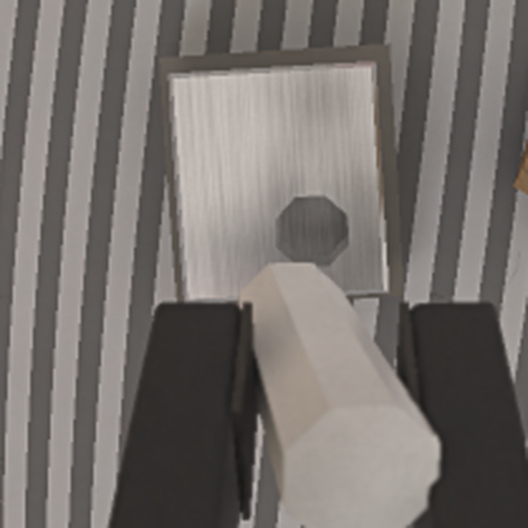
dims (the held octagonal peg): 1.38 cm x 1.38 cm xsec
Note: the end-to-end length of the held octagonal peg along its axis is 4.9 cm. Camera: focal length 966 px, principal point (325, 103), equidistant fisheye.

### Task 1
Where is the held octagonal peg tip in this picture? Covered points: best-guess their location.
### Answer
(290, 312)
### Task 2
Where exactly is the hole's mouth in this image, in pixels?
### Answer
(312, 231)
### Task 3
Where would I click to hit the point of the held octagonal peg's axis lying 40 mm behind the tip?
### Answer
(344, 436)
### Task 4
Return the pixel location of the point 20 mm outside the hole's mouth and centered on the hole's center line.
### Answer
(310, 246)
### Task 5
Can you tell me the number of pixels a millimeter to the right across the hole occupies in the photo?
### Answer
4.6
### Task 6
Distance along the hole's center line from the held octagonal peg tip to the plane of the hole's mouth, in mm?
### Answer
Can't tell exactly when looking along the axis: probably 62 to 84 mm. A side view would help.
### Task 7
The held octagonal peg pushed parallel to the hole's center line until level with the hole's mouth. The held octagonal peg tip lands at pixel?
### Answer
(304, 226)
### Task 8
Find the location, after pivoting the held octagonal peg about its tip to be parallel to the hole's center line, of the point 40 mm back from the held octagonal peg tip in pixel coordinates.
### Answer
(274, 407)
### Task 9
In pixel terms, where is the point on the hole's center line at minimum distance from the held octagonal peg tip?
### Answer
(302, 320)
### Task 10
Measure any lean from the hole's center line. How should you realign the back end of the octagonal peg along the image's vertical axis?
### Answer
Tilt it up
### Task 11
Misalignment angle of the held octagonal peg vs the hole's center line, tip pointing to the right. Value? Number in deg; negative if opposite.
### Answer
-9
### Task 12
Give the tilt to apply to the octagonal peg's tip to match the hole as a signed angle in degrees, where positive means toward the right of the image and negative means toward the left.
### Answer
+9°
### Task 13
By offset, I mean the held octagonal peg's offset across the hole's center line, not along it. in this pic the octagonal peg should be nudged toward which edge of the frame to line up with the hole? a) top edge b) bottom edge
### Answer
b
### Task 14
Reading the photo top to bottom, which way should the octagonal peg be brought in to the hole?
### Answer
Toward the bottom
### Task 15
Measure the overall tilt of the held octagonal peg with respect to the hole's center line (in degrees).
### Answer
11 degrees
